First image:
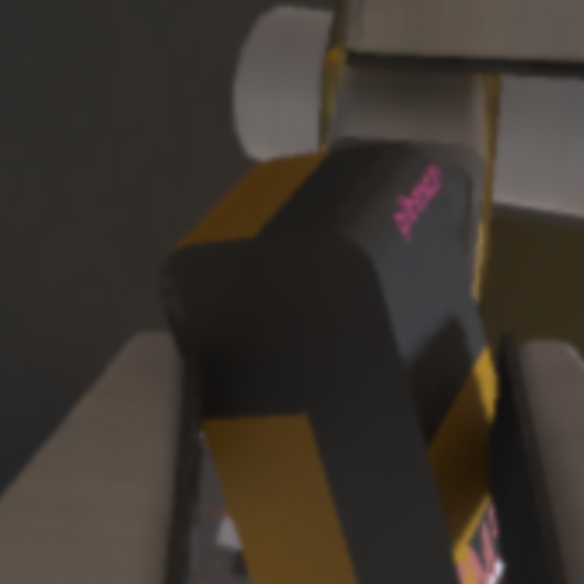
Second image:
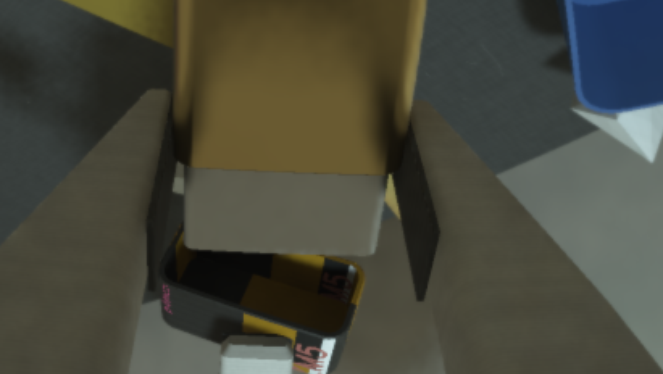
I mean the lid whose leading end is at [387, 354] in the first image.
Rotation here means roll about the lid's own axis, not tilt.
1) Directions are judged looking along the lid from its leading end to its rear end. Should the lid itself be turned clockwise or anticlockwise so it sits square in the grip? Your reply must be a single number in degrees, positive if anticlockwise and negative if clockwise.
18
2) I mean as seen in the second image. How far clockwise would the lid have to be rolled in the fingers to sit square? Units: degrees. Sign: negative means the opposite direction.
-18
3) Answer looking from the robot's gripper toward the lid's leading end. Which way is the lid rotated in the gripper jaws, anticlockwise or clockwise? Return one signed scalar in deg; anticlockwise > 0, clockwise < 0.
18
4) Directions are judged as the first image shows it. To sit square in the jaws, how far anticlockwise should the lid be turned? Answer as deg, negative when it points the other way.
-18
